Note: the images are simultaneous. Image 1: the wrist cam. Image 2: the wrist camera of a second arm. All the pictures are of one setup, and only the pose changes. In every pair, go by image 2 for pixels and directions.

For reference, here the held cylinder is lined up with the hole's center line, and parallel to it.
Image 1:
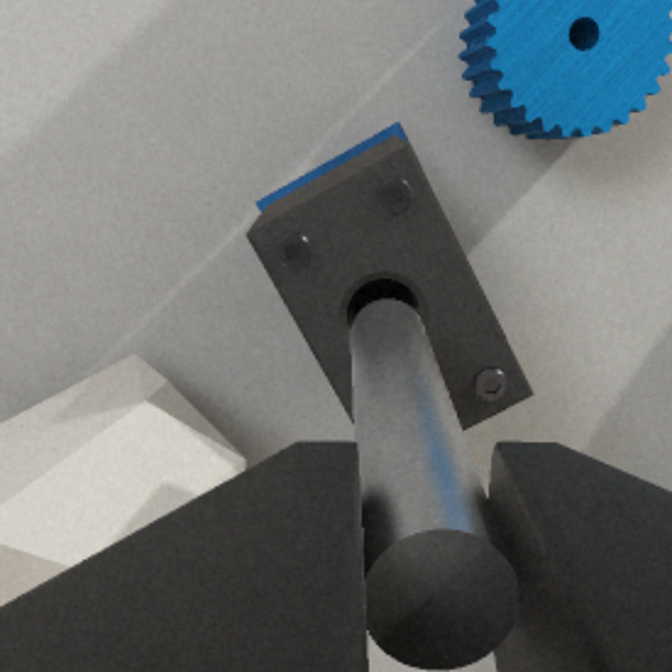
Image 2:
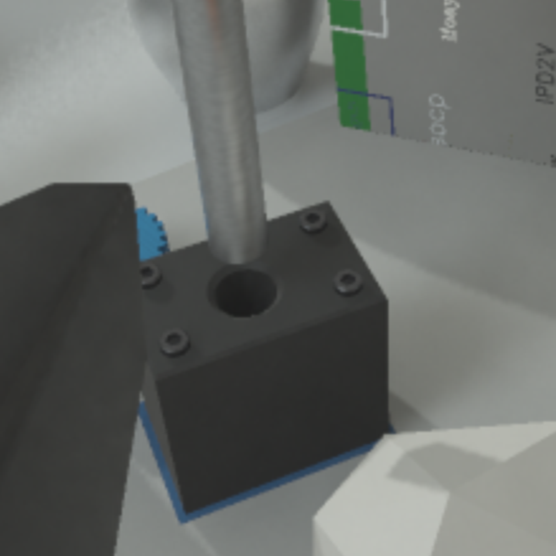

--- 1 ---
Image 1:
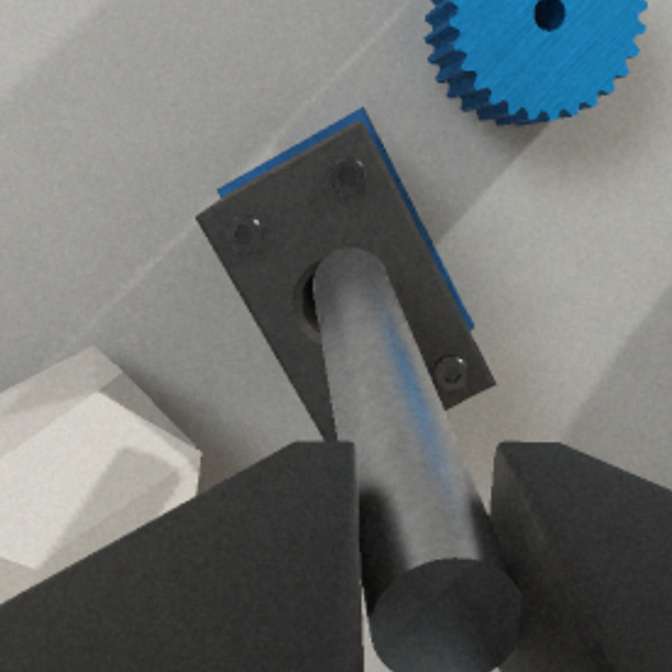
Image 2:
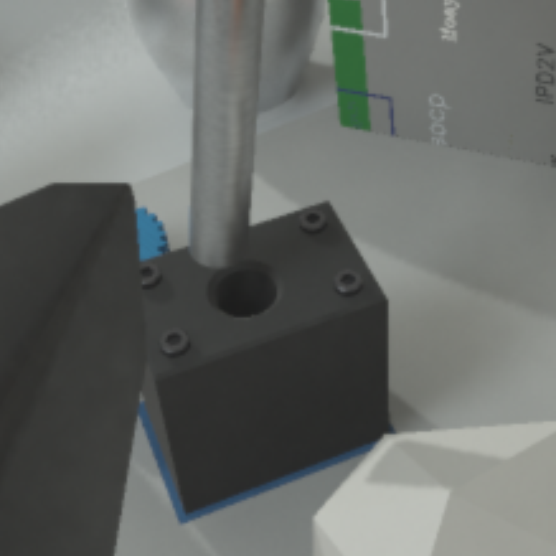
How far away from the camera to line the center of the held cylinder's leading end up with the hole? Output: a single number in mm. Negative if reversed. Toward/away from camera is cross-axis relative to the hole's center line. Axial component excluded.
-2.7
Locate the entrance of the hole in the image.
(245, 288)

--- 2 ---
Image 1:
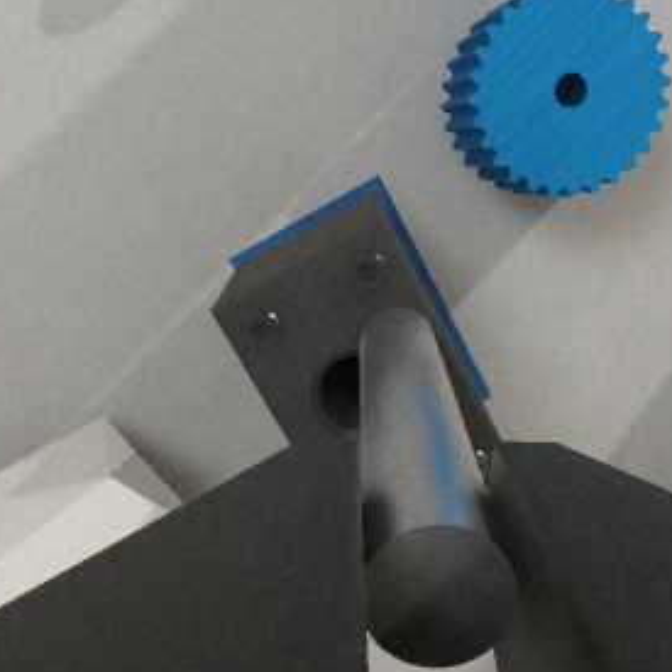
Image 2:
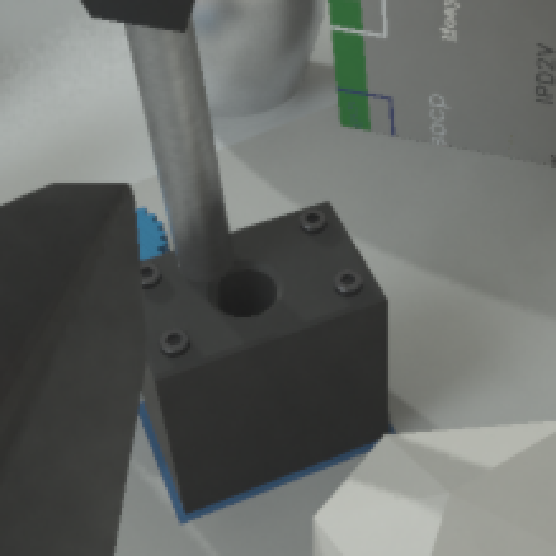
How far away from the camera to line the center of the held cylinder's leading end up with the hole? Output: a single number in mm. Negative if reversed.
-7.7
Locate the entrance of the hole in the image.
(245, 288)

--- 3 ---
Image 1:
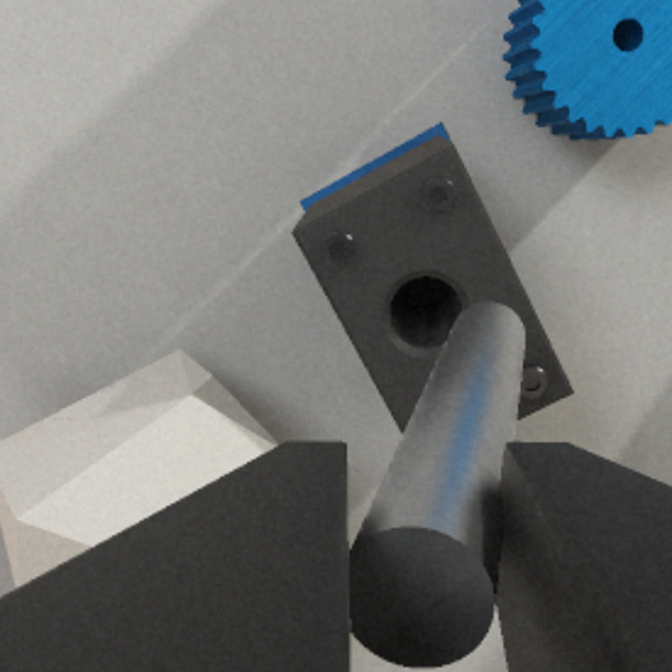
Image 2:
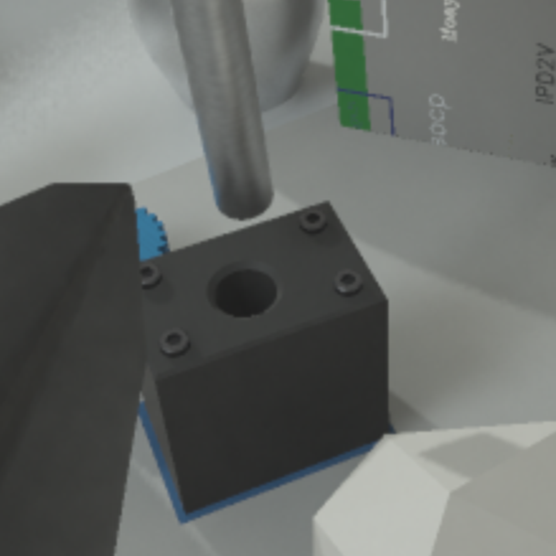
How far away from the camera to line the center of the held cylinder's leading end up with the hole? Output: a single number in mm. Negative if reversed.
-7.8
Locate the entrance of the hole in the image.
(245, 288)

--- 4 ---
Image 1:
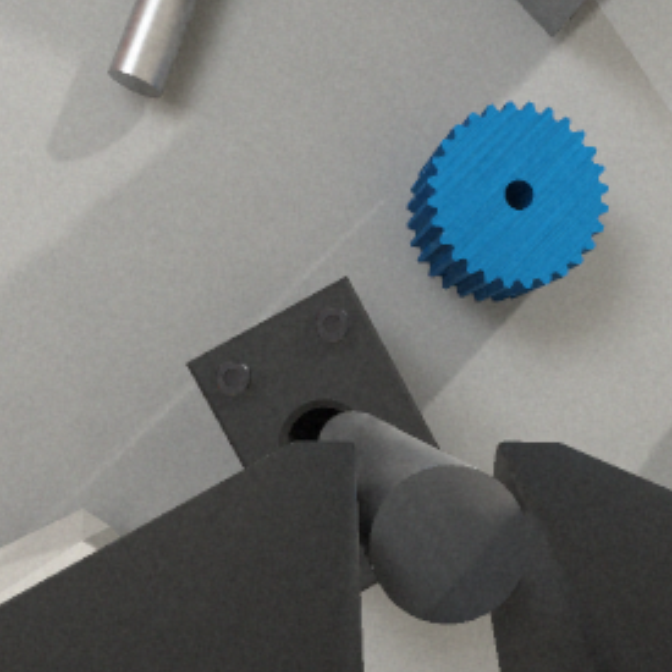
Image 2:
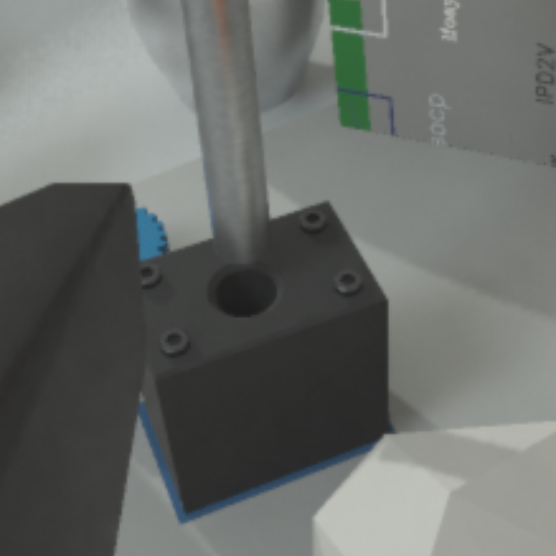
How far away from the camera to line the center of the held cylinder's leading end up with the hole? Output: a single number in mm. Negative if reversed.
-4.4
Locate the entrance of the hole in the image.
(245, 288)
